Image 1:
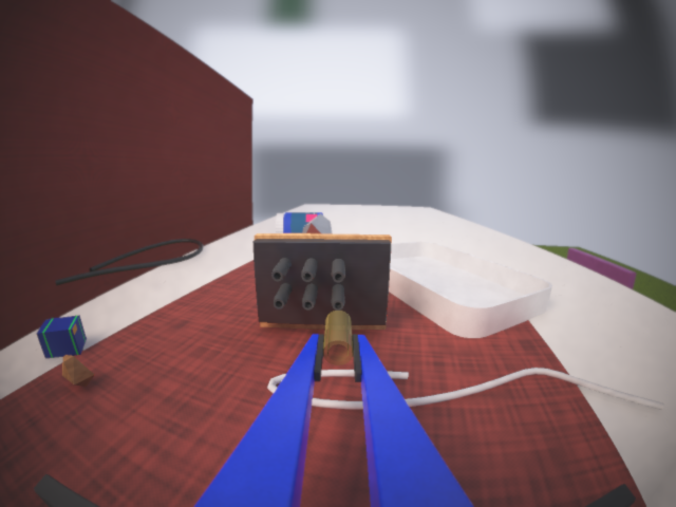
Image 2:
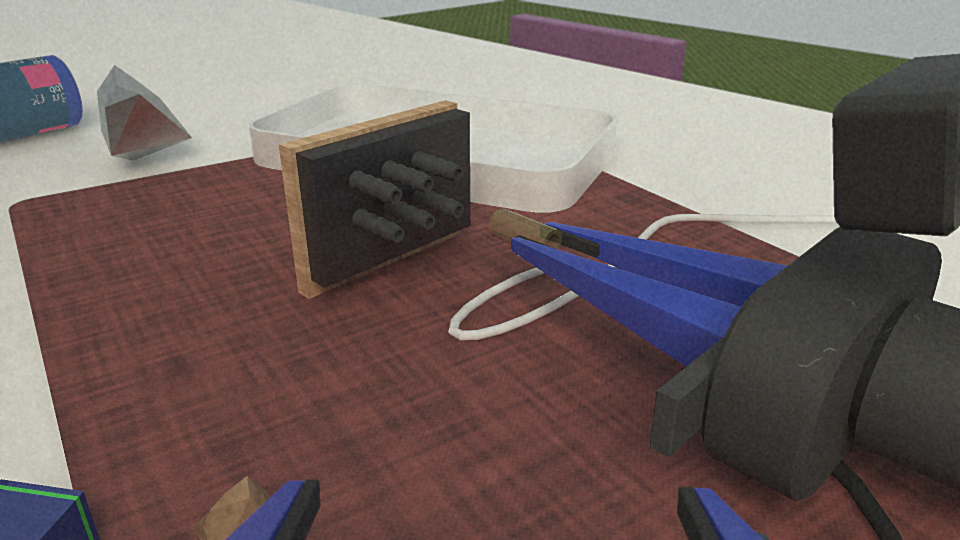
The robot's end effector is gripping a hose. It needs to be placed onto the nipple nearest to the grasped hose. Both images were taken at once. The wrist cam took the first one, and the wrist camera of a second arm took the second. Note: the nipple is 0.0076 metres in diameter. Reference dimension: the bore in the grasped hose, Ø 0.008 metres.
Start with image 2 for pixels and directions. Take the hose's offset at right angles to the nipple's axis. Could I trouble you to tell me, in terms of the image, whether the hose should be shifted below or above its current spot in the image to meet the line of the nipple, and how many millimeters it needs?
Below, 1.5 mm

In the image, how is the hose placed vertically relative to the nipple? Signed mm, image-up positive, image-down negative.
+1.5 mm

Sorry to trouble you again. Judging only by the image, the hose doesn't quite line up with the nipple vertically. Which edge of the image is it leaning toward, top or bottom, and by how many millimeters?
Top, 1.5 mm
